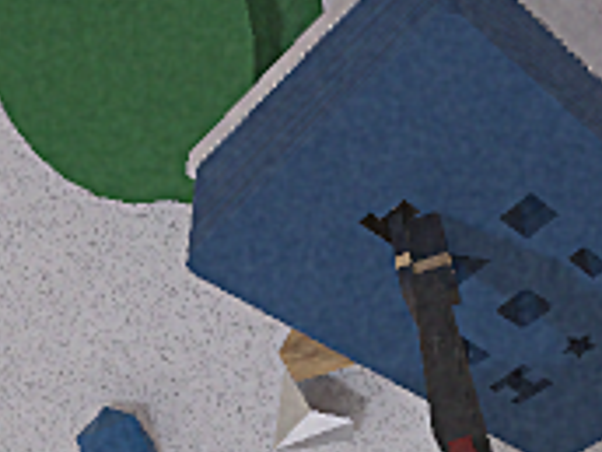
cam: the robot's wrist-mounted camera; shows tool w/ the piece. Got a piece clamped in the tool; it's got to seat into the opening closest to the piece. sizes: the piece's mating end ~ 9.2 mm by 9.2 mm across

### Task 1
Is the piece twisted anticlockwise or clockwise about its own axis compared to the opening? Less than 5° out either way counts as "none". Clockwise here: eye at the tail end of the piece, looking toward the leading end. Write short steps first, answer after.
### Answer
Across its leading end, its midline runs from [396, 232] to [438, 218]
Matched to the opening, that would run from [402, 239] to [432, 210]
So it's rolled about 28° clockwise
=> clockwise
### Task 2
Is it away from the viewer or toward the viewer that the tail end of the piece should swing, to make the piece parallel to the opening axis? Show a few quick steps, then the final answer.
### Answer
Leading end at [417, 225]
50 mm back along its center line: [459, 418]
If it were straight, that would be at [441, 434]
The difference has a component of 13.2 px toward the viewer
At about 3.77 px/mm, that's 13.2 / 3.77 = 3.5 mm
Its tail end leans asin(3.5 / 50) = 4° that way, so its leading end points away from the viewer
=> away
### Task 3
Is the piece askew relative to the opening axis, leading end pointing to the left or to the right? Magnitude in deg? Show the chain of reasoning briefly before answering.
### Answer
Leading end at [417, 225]
50 mm back along its center line: [459, 418]
If it were straight, that would be at [441, 434]
The difference has a component of 18.8 px to the right
At about 6.32 px/mm, that's 18.8 / 6.32 = 3.0 mm
Its tail end leans asin(3.0 / 50) = 3° that way, so its leading end points to the left
=> left, 3°
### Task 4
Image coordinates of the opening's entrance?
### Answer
[394, 220]
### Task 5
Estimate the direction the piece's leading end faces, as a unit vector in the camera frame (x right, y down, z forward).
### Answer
[-0.17, -0.70, 0.69]
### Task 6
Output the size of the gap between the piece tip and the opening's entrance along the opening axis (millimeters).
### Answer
0.6 mm
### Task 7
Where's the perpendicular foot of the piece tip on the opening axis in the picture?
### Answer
[394, 222]
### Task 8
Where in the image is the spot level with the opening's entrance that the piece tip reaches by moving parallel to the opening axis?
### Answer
[417, 223]
